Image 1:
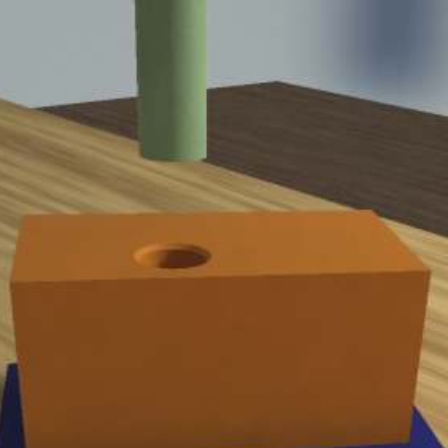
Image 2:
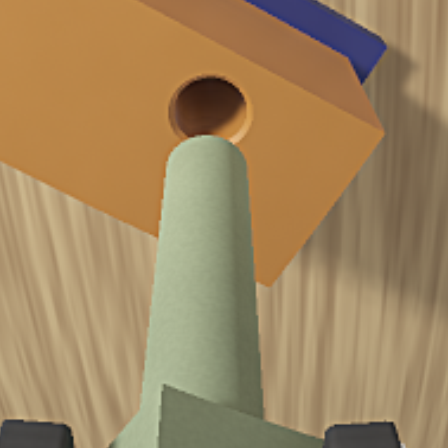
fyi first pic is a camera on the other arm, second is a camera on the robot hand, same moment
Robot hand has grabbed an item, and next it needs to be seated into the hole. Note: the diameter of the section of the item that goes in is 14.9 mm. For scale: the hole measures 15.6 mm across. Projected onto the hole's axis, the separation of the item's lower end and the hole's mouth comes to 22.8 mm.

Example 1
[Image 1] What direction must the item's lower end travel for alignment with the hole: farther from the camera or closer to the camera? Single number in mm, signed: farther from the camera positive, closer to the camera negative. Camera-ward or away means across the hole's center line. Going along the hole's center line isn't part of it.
-1.2

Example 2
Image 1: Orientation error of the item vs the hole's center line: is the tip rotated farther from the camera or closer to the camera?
Closer
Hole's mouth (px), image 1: (173, 255)
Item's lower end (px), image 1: (173, 155)
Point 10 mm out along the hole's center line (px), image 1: (172, 213)
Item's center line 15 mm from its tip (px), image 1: (172, 84)
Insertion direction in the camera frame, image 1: [-0.04, 0.89, 0.46]
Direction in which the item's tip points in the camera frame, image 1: [-0.03, 0.90, 0.43]
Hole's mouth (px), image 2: (210, 113)
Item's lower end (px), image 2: (207, 170)
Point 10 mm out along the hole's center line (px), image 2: (210, 134)
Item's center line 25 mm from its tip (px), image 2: (205, 254)
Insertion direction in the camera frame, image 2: [0.00, -0.33, 0.94]
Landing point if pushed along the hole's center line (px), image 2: (206, 117)
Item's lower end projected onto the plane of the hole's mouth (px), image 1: (173, 253)

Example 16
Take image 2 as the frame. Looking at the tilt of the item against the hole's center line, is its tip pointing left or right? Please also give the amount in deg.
1° right

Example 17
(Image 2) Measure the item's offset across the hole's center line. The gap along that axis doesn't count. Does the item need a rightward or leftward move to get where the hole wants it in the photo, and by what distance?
Rightward, 0.9 mm

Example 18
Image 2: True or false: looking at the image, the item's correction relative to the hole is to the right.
True
